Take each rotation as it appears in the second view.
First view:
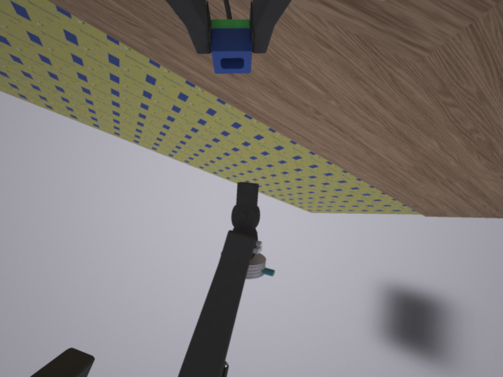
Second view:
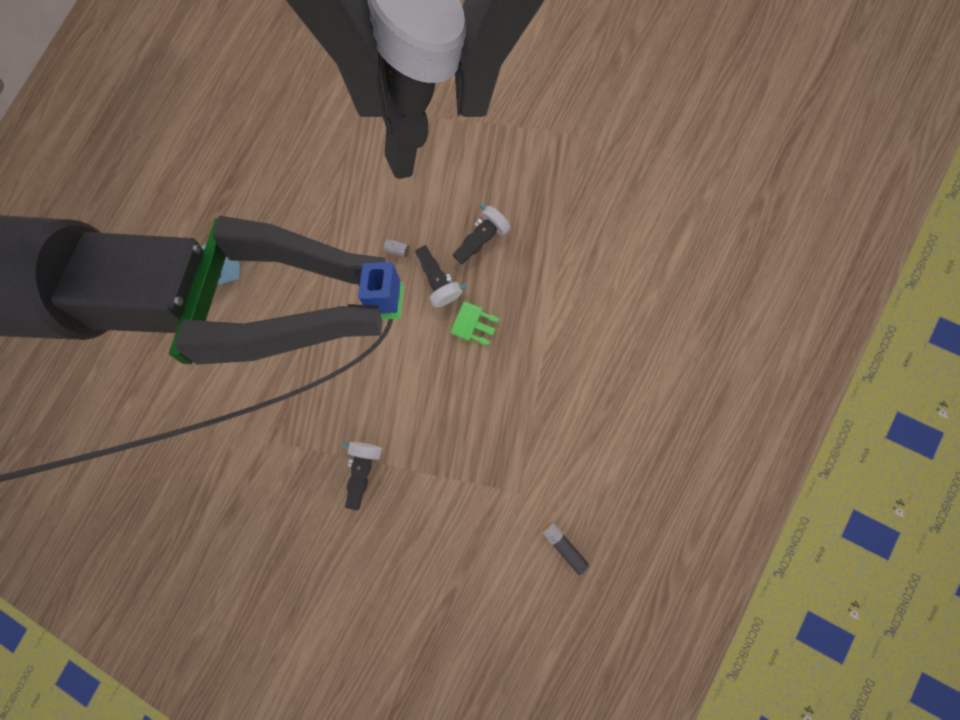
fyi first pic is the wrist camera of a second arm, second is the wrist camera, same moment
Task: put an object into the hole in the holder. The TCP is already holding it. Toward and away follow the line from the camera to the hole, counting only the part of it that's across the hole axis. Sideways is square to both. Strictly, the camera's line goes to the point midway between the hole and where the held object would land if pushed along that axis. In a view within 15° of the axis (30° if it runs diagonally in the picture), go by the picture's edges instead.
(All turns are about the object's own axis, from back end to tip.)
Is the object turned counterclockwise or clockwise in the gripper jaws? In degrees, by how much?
Counterclockwise, 20 degrees
